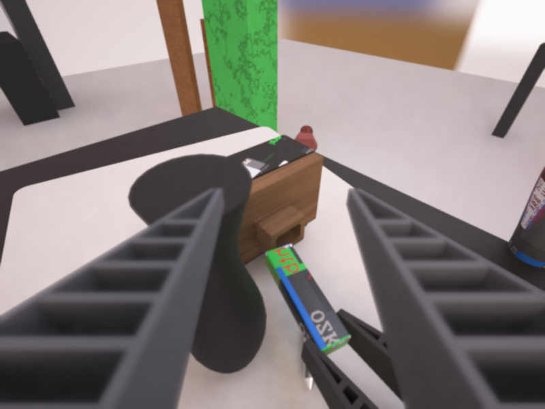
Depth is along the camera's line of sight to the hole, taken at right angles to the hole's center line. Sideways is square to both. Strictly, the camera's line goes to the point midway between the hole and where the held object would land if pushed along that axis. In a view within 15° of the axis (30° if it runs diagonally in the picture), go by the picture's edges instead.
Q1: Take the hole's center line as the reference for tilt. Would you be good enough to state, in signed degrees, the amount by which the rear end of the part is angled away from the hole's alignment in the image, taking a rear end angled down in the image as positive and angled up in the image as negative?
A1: +14°

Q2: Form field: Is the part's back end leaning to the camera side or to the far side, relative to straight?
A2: The back end leans 5° to the camera side.

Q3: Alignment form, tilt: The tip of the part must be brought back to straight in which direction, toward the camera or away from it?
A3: The tip must be brought back 5° toward the camera.

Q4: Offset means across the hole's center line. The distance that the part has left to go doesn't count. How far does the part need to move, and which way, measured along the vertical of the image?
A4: 13.6 mm toward the top

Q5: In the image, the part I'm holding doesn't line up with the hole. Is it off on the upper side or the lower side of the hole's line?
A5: lower

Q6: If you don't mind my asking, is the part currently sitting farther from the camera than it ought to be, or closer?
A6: closer
